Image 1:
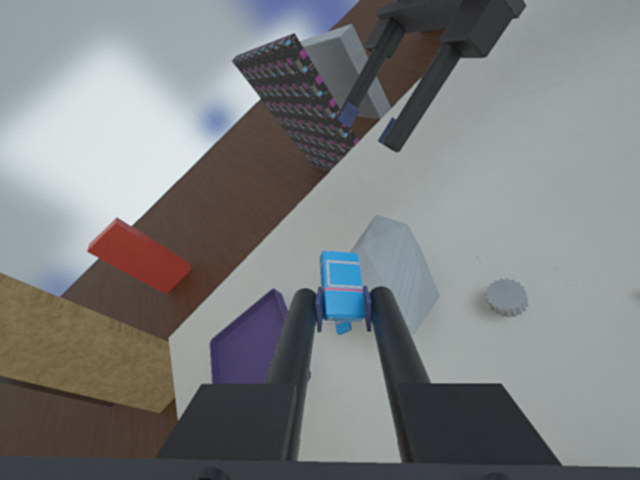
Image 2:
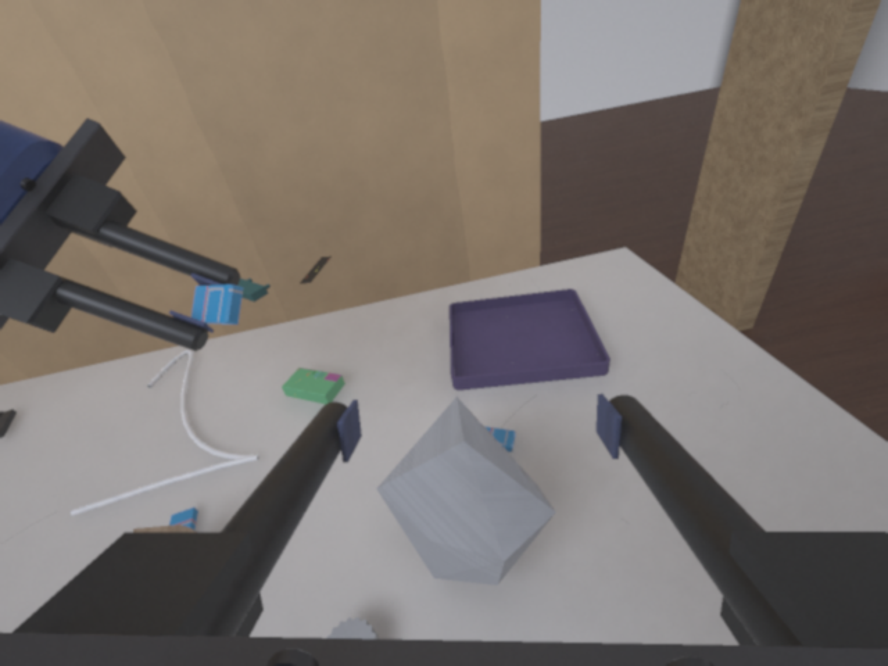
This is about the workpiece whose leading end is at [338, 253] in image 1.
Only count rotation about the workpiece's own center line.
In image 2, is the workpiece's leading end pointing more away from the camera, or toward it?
toward
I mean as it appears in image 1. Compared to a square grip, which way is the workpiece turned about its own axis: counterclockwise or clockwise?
clockwise
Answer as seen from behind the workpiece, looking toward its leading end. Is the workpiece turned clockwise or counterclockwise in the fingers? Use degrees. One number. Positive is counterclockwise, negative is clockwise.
-18.4
